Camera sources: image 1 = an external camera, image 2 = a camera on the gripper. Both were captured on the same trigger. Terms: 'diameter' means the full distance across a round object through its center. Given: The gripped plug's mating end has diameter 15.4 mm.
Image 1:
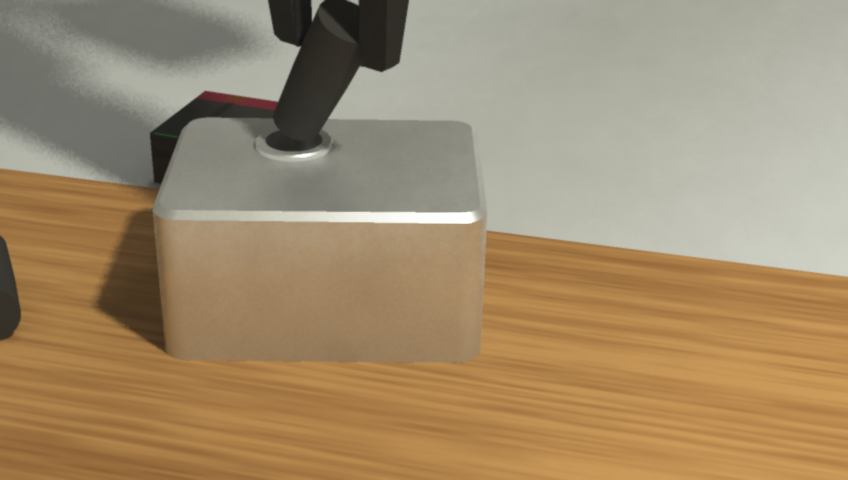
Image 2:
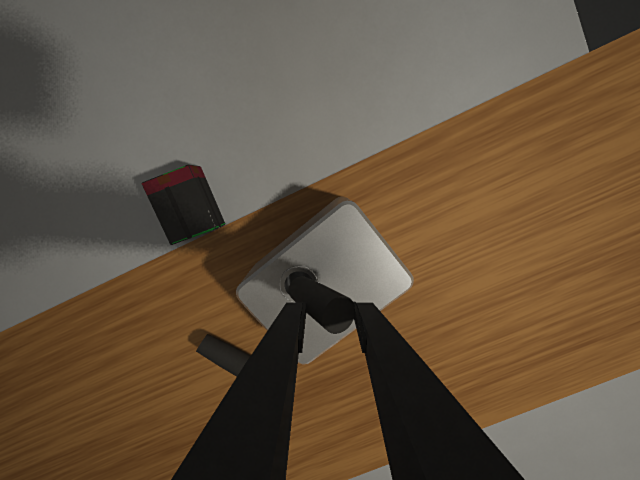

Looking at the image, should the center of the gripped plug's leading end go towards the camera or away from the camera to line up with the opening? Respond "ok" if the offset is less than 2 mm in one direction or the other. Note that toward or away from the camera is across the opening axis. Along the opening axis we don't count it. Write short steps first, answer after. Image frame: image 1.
Image 1: leading end at [296, 122], opening at [294, 139]
Image 2: leading end at [300, 288], opening at [299, 285]
Let g be the gap along the axis, d the offset away from image 1's camera, and s the offset to the right in image 1
s ≈ 0.8 mm
In image 1 it looks 4.6 mm out along the axis: 0.91 g + 0.41 d = 4.6
In image 2 it looks 1.0 mm across the axis (right is positive): -0.83 d + 0.56 s = 1.0
Solving: g = 5.4 mm, d = -0.7 mm
So: ok

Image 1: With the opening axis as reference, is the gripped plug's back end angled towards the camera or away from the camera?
towards
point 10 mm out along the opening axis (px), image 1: [292, 105]
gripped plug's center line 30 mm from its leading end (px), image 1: [337, 42]
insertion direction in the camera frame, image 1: [-0.02, 0.88, 0.48]
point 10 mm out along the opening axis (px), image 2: [297, 292]
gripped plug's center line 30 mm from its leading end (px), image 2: [330, 308]
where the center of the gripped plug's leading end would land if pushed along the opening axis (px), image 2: [300, 285]
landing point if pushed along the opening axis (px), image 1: [296, 140]

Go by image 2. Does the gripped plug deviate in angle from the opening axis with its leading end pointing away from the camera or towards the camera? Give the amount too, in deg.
away, 8°

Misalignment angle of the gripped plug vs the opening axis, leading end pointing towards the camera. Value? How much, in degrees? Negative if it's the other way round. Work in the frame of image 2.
-8
